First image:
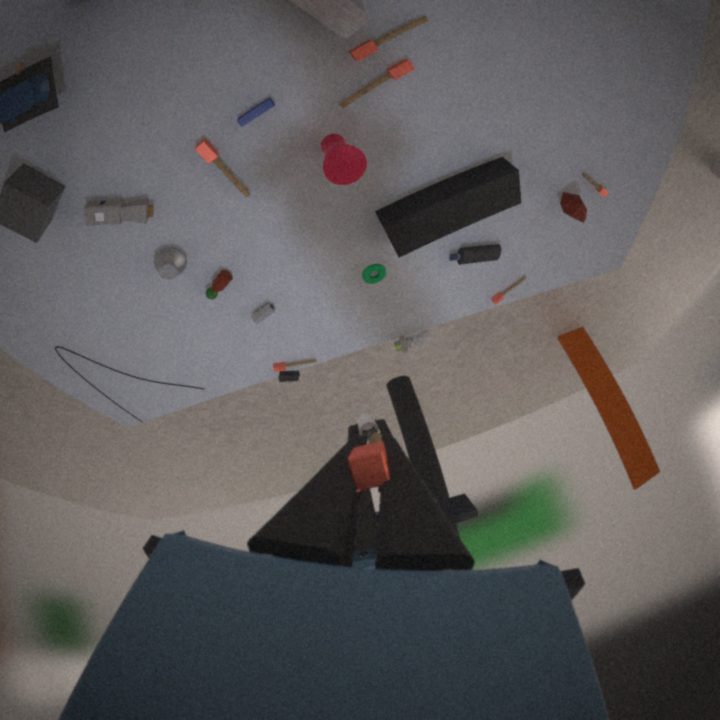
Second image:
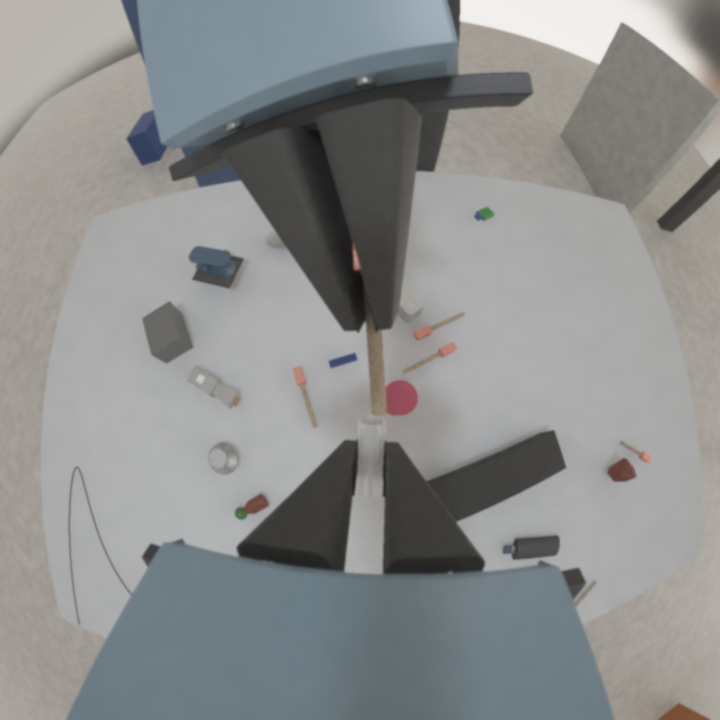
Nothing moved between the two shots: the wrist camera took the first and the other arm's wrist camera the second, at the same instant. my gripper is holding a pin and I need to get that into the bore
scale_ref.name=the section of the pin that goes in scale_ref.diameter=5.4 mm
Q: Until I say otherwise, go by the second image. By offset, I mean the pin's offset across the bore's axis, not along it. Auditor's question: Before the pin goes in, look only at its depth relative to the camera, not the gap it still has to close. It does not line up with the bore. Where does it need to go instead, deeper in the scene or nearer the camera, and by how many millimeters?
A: Deeper in the scene, 2.7 mm

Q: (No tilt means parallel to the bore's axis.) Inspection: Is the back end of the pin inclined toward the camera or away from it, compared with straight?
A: The back end is inclined 5° away from the camera.

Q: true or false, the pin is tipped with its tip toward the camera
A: true

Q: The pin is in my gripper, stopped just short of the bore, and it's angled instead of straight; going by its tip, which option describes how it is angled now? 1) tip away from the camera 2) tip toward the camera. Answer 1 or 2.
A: 2

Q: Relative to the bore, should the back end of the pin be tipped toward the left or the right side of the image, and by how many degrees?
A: Toward the right side, 5 degrees

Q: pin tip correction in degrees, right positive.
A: -5

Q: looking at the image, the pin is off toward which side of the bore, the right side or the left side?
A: the right side
